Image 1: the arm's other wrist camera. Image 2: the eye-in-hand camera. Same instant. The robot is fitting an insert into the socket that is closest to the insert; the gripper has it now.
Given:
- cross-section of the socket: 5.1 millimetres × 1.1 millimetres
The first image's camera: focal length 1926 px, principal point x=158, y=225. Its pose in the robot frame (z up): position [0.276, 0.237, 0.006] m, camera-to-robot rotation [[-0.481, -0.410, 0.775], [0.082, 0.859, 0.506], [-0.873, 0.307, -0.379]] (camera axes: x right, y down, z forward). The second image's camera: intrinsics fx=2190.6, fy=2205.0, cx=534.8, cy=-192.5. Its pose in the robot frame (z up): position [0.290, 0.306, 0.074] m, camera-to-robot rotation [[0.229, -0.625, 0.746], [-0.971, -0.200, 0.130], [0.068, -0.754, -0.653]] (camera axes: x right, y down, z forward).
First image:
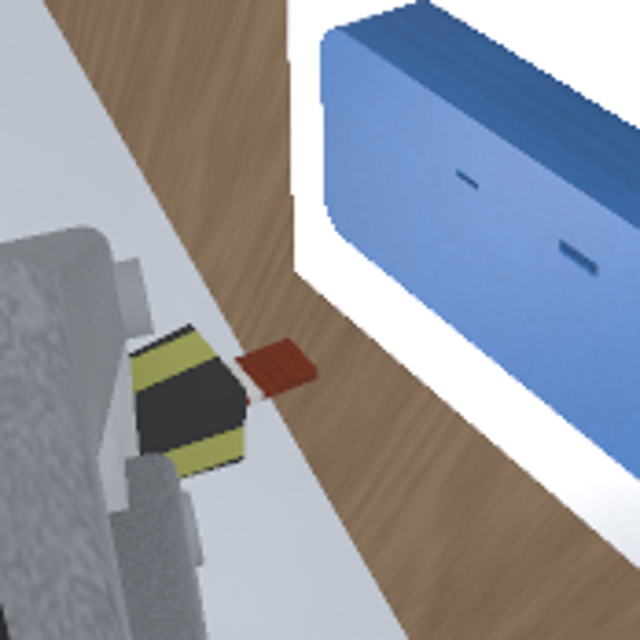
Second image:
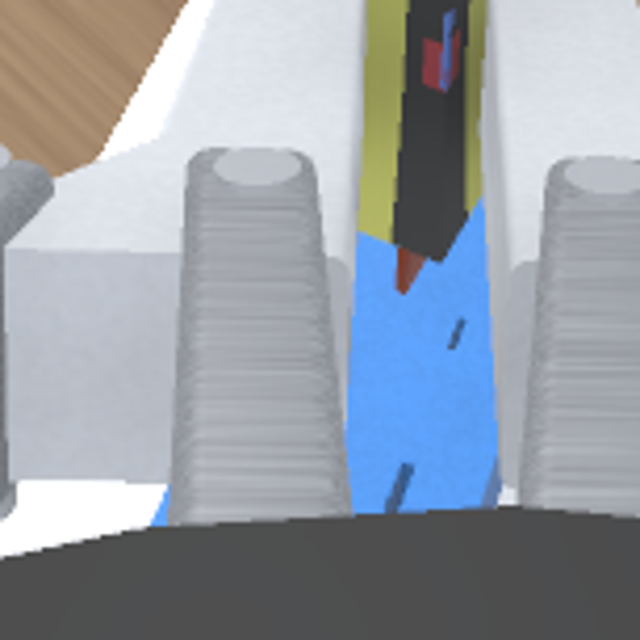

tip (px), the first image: x=303, y=357
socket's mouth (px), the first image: x=578, y=258
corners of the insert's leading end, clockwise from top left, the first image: x=288, y=336, x=319, y=371, x=319, y=379, x=288, y=344
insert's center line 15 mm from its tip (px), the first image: x=147, y=419
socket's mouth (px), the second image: x=399, y=488
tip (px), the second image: x=413, y=270
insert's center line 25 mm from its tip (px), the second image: x=425, y=46
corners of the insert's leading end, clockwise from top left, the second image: x=422, y=245, x=432, y=249, x=405, y=296, x=394, y=292
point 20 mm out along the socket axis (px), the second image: x=406, y=347
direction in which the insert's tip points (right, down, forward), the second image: [-0.07, 0.75, 0.65]
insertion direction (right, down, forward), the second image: [-0.07, 0.75, 0.65]
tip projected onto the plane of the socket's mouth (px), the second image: x=403, y=476
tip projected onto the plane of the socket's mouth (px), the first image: x=569, y=252
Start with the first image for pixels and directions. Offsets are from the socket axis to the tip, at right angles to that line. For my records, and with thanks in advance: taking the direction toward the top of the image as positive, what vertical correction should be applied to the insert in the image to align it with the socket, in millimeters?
-1 mm
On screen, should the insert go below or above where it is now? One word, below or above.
below
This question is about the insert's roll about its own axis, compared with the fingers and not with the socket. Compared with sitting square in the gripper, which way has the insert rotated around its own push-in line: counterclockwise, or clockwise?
It has rotated clockwise, by 25 degrees.
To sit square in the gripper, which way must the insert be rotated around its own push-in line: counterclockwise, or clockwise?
It must be rotated counterclockwise, by 25 degrees.
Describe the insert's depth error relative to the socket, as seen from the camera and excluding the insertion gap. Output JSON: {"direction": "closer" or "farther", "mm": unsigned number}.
{"direction": "farther", "mm": 1}
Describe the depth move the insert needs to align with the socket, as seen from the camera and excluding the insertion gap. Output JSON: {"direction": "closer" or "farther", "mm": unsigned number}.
{"direction": "closer", "mm": 1}
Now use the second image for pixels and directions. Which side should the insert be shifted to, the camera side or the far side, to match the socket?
The camera side, 1 mm.
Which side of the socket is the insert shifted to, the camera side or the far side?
The far side, 1 mm.
